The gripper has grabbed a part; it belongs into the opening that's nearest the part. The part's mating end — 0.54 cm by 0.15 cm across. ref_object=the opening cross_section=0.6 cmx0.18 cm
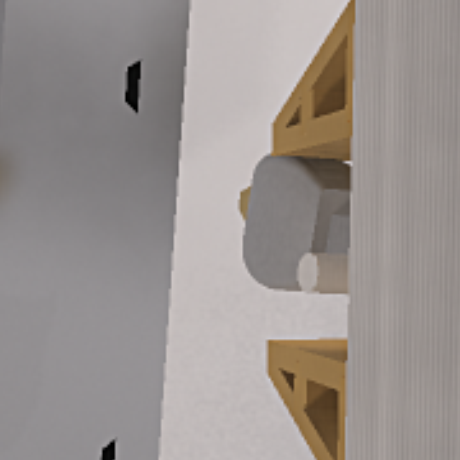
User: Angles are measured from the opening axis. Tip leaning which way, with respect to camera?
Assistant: Away from the camera.
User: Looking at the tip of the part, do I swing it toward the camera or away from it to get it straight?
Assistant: Toward
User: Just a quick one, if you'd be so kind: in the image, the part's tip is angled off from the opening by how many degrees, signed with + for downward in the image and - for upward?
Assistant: -6.9°
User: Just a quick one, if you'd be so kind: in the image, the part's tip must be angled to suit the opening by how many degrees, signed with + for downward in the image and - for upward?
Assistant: +6.9°
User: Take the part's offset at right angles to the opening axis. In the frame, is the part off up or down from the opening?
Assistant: down
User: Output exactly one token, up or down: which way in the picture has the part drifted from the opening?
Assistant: down
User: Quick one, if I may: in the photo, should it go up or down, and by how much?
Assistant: Up, 11.2 mm
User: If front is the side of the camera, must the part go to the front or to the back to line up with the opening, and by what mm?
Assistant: To the back, 2.1 mm.
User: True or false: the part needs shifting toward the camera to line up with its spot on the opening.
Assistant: False
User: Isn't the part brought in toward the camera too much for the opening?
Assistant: Yes
